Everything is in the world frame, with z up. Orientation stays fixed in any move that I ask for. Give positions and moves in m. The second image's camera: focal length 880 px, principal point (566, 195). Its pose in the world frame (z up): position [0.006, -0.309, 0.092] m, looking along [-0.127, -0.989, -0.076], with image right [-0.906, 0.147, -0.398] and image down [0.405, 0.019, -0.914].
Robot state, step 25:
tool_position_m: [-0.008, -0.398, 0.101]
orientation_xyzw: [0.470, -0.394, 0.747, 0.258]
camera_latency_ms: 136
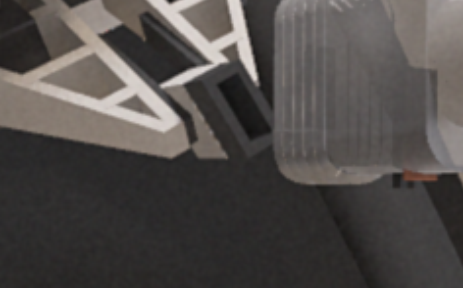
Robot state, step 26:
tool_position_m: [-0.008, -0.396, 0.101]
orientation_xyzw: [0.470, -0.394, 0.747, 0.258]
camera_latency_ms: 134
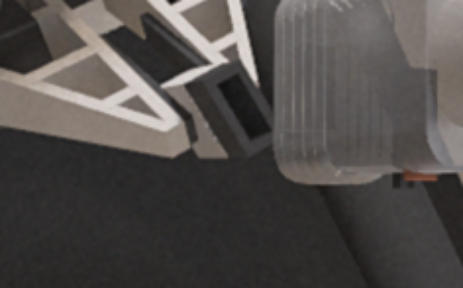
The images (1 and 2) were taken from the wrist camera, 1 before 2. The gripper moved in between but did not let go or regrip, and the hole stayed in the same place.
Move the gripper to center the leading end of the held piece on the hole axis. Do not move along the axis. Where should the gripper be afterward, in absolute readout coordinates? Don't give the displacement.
[-0.011, -0.398, 0.099]
